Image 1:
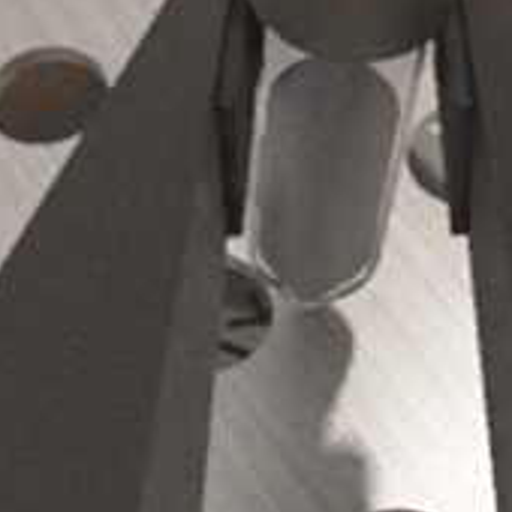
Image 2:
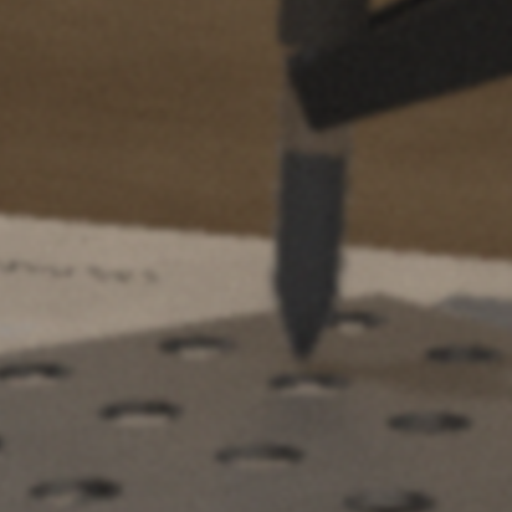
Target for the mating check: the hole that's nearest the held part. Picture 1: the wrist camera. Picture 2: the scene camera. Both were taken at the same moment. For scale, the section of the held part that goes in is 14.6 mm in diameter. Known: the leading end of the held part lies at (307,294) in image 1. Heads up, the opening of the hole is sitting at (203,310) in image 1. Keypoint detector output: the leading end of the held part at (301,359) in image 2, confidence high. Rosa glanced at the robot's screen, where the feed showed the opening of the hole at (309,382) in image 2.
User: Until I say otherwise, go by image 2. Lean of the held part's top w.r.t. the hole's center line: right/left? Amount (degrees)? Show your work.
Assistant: Bottom at (301,359)
50 mm back along its center line: (318,99)
If it were straight, that would be at (296,101)
The difference has a component of 21.8 px right
At about 5.25 px/mm, that's 21.8 / 5.25 = 4.2 mm
Its top leans asin(4.2 / 50) = 5° that way, so its bottom points left
=> right, 5°
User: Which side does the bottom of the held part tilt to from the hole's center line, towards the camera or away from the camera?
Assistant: towards
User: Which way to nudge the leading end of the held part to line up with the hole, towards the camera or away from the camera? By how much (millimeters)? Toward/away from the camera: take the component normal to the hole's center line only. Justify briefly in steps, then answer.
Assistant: Image 2: bottom at (301,359), hole at (309,382)
Image 1: bottom at (307,294), hole at (203,310)
Let g be the gap along the axis, d the offset away from image 2's camera, and s the offset to the right in image 2
s ≈ -1.4 mm
In image 2 it looks 4.4 mm out along the axis: 0.97 g + 0.24 d = 4.4
In image 1 it looks 11.8 mm across the axis (right is positive): 0.98 d - 0.21 s = 11.8
Solving: g = 1.6 mm, d = 11.7 mm
=> towards, 11.7 mm
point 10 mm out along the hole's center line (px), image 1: (195,264)
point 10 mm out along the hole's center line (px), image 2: (308,331)
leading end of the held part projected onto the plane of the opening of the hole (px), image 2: (301,368)
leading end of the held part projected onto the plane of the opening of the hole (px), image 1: (307,301)
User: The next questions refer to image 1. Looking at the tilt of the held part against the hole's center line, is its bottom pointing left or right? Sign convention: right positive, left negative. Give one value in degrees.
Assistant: -5
